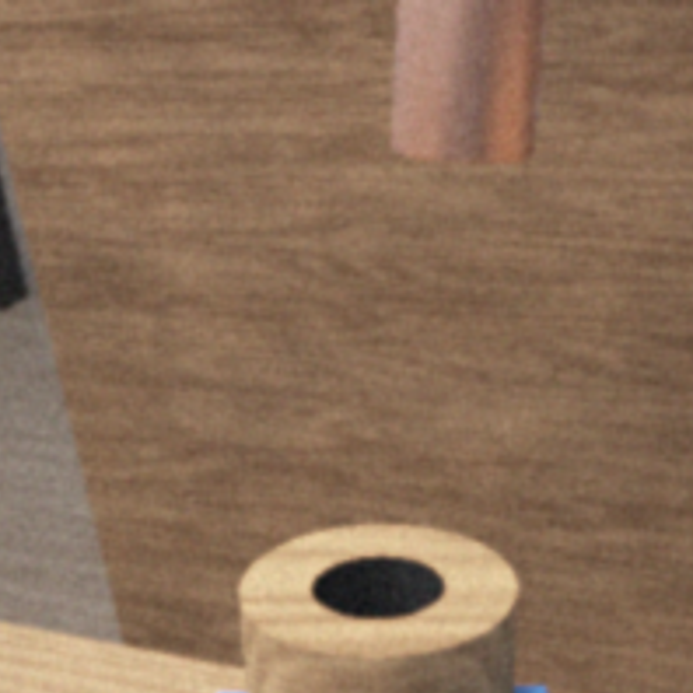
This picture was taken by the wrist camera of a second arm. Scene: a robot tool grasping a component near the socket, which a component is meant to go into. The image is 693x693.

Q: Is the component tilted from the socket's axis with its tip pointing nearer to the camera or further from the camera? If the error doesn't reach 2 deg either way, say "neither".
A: nearer

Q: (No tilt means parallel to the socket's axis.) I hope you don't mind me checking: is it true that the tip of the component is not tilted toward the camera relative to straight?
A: No

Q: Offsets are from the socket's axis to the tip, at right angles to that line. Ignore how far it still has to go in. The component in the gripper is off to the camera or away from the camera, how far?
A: To the camera, 1.3 mm.

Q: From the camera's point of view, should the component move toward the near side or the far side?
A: Toward the far side.

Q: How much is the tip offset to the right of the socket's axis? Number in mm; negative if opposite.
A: 4.5

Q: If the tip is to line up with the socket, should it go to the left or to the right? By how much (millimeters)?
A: 4.5 mm left

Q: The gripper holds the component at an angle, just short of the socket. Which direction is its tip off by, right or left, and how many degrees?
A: Left, 4 degrees

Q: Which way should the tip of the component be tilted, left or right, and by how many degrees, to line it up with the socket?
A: Right, 4 degrees

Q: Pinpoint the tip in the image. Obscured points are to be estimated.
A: [462, 153]

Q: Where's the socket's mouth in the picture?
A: [378, 586]

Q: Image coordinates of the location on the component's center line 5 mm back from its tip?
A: [470, 37]

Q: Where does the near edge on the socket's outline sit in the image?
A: [377, 620]

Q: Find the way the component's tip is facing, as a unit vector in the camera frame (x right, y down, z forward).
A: [-0.04, 0.88, 0.47]

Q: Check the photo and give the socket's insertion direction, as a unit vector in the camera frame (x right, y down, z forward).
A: [0.03, 0.81, 0.58]

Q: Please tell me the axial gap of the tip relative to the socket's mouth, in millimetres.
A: 23.4
